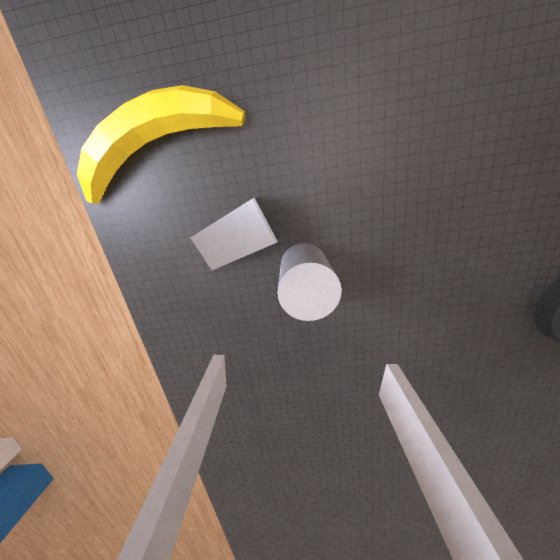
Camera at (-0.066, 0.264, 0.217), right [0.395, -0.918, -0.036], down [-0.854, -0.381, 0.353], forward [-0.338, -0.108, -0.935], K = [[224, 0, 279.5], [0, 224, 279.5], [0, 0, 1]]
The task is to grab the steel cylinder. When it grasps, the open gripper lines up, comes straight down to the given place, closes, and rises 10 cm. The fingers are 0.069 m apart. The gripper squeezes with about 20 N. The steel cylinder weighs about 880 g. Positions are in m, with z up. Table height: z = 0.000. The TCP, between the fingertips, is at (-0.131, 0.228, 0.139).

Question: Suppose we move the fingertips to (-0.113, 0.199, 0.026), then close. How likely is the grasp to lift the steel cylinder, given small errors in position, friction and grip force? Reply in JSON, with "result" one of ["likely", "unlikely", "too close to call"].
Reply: {"result": "unlikely"}

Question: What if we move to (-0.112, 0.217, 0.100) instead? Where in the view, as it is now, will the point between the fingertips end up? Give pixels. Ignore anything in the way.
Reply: (330, 308)

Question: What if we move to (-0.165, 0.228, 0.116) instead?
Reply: (276, 387)

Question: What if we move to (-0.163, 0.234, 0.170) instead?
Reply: (255, 497)

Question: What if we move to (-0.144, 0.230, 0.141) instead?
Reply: (287, 397)
